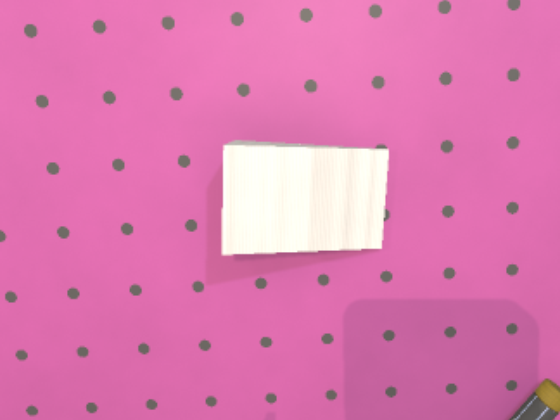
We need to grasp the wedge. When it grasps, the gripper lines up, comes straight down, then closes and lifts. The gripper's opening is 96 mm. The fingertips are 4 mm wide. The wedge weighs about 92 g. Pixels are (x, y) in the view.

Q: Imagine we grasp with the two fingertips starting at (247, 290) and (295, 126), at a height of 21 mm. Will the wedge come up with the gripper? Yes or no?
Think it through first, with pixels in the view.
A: Way in: clear.
The fingers overlap it by 10 mm from their tips.
Width at the pads: 60 mm
Once gripped, the pads press on it about 15° from head-on.
Weight: about 92 g
Center of mass: (286, 196), 7 mm horizontally from the middle of where it's gripped
The pads can hold that.
Answer: Yes
